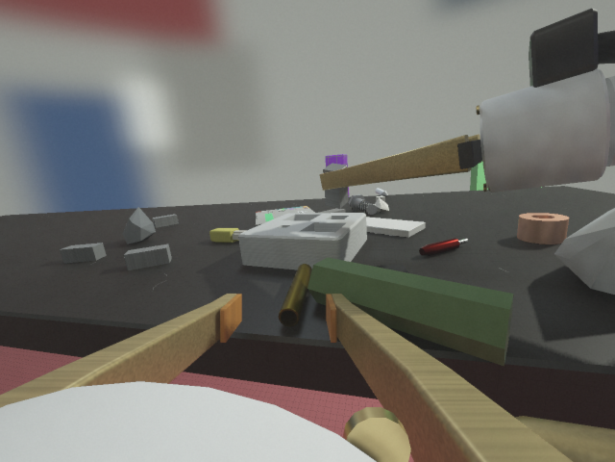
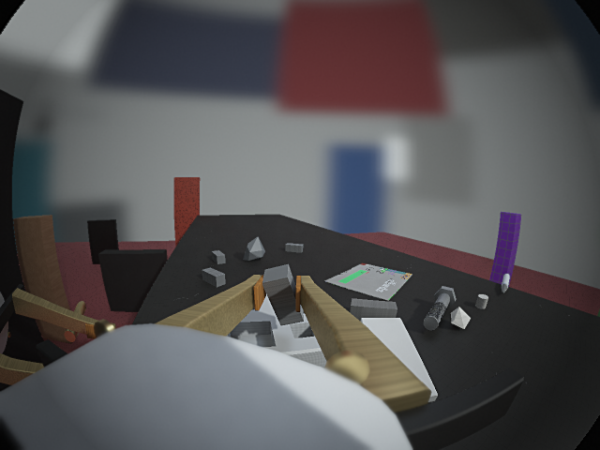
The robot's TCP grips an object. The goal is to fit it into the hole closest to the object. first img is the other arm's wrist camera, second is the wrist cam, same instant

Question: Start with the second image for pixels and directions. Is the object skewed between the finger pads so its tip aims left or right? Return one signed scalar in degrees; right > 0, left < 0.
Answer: 15

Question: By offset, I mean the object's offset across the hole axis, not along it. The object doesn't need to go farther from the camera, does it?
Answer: Yes, it does.

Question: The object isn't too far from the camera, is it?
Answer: No, it isn't.

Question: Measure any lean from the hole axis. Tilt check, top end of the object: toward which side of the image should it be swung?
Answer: Right

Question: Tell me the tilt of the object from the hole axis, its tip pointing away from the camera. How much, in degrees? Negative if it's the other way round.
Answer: 12

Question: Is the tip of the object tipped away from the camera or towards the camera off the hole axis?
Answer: Away

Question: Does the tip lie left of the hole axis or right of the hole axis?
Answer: Left

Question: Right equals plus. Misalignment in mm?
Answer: -9 mm

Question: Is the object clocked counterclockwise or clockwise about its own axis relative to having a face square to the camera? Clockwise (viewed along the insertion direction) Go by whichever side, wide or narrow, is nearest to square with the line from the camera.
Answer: Clockwise

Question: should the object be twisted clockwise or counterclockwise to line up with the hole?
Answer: counterclockwise

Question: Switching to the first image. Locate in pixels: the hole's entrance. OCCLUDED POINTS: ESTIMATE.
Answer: (337, 217)

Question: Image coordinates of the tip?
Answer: (337, 203)

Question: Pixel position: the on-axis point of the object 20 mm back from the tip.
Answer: (336, 183)

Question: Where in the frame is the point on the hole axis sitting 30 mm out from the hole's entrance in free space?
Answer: (335, 186)

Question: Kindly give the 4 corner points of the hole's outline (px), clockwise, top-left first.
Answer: (325, 219), (331, 215), (349, 215), (344, 219)

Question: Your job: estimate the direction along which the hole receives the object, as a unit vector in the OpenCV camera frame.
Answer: [0.09, 0.97, 0.24]

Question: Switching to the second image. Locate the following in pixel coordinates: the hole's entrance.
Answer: (304, 329)

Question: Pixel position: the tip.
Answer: (292, 316)

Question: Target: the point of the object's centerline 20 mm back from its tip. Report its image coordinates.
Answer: (283, 293)

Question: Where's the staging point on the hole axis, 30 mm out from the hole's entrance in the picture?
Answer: (306, 293)

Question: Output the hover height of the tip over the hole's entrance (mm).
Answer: 15

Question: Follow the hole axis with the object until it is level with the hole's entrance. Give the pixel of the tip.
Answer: (292, 333)

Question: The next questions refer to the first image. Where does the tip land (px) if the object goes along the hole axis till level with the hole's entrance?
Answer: (337, 219)

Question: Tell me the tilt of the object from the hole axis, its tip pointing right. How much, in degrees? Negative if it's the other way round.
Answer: -1

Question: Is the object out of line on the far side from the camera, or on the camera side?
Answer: On the camera side, 11 mm.

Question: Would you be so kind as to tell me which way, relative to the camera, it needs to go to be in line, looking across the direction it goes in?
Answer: Away from the camera
